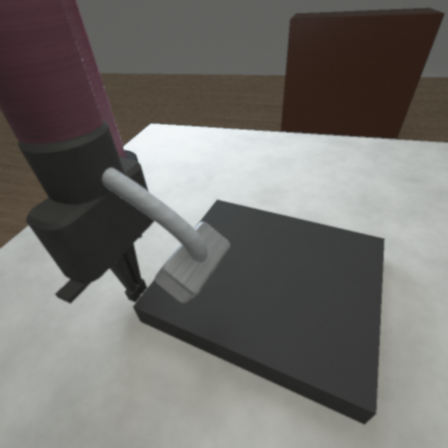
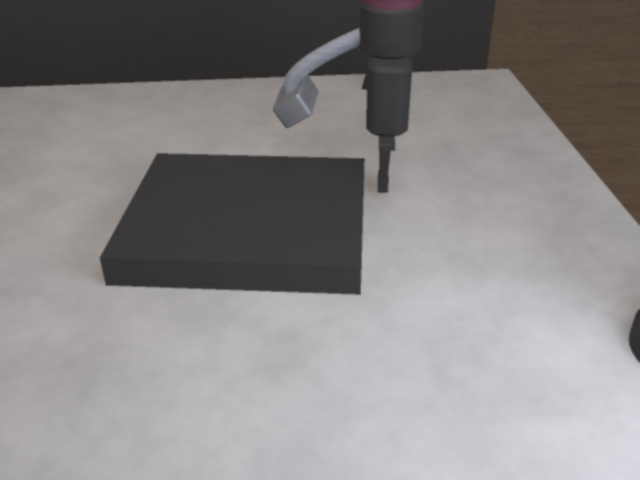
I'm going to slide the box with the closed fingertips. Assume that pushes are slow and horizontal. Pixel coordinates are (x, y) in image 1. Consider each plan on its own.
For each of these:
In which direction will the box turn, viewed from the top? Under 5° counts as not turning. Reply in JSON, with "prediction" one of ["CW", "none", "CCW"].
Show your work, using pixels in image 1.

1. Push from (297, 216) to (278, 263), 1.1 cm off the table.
Center of mass: (268, 278)
Looking along the push, its line passes 0.3 cm left of the center of mass.
That leaves almost no lever to turn it.
Answer: {"prediction": "none"}

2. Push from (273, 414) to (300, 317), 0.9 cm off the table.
Center of mass: (268, 278)
Looking along the push, its line passes 4.2 cm right of the center of mass.
Pushing on the right turns it counterclockwise.
Answer: {"prediction": "CCW"}
